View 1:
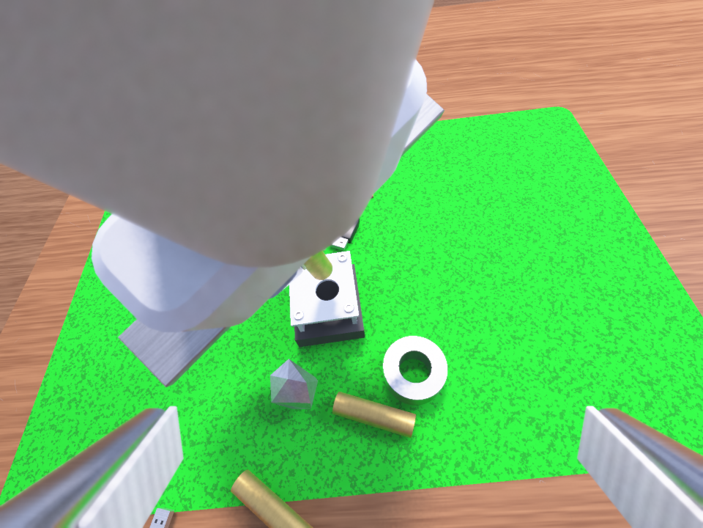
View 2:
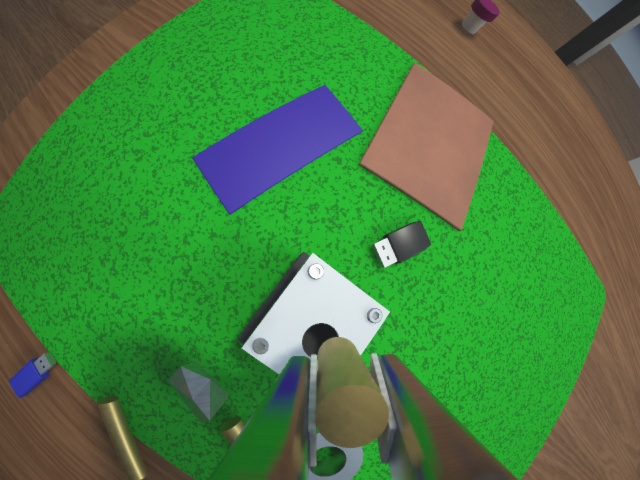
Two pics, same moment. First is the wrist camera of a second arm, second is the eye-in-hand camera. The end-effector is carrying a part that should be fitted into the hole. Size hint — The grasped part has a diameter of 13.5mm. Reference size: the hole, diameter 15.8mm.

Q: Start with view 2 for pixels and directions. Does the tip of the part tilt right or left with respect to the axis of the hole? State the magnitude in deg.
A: Right, 12°
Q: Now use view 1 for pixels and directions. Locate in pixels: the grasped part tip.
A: x=321, y=269
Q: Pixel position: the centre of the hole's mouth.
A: x=327, y=289
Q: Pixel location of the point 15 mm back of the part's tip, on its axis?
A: x=313, y=259
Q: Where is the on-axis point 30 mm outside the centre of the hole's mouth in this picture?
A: x=320, y=265
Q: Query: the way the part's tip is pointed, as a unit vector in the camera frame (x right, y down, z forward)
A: [0.22, 0.38, 0.90]
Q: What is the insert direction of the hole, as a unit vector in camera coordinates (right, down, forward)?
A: [0.08, 0.53, 0.85]
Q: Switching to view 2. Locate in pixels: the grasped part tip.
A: x=337, y=356
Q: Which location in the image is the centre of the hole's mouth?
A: x=320, y=341
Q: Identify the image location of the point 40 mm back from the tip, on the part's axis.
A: x=348, y=401
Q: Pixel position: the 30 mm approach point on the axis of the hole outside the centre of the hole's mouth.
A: x=340, y=358
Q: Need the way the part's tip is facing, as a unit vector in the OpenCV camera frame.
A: [0.00, 0.13, 0.99]
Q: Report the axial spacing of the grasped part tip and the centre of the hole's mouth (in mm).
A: 25.7 mm
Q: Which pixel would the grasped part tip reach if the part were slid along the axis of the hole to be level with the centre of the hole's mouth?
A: x=321, y=342
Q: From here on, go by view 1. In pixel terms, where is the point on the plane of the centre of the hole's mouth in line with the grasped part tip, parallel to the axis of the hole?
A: x=327, y=289
